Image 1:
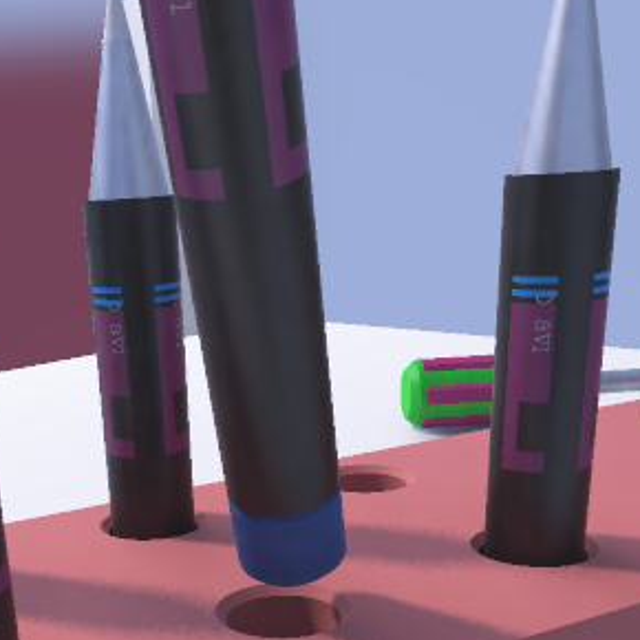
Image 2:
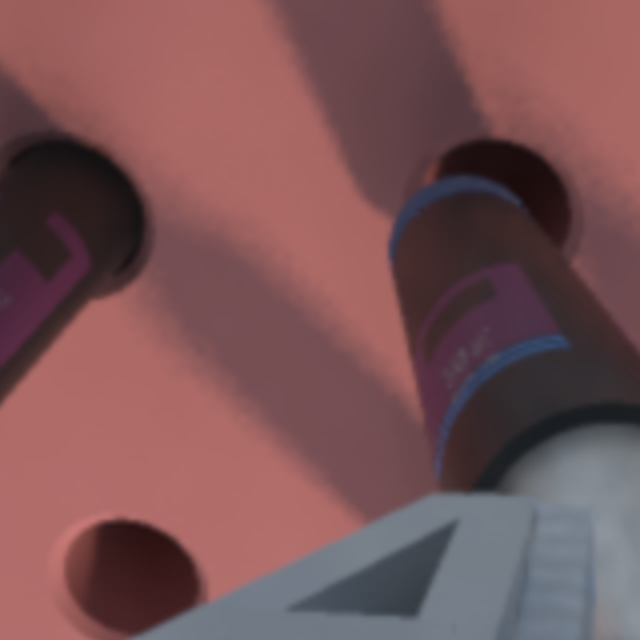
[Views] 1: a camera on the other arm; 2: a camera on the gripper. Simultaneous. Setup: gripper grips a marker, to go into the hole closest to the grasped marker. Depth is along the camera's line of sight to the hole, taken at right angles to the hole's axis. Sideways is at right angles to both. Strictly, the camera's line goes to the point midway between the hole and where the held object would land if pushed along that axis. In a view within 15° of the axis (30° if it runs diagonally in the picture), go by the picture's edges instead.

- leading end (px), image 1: (292, 557)
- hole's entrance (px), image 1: (283, 608)
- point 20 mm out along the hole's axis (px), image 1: (279, 463)
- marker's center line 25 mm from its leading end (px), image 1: (269, 389)
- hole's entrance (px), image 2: (492, 217)
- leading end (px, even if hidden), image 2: (462, 249)
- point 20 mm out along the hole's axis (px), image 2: (465, 295)
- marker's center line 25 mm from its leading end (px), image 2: (486, 298)
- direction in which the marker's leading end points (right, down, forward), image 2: [-0.16, -0.24, 0.96]
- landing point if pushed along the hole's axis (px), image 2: (471, 225)
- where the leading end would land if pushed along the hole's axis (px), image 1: (293, 603)
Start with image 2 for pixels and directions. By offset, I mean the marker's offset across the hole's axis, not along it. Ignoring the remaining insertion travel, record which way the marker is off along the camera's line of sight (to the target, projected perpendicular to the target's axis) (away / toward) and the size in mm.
Away, 1.6 mm
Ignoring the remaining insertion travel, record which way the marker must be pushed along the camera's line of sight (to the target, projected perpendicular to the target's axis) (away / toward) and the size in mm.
Toward, 1.6 mm
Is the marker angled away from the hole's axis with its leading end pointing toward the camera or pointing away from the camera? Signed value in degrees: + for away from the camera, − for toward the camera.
15
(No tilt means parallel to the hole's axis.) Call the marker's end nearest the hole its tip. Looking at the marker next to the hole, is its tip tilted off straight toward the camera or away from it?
Its tip is tilted off away from the camera.
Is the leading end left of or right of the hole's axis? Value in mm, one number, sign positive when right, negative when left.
-1.7
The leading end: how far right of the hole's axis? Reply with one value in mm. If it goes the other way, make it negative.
-1.7
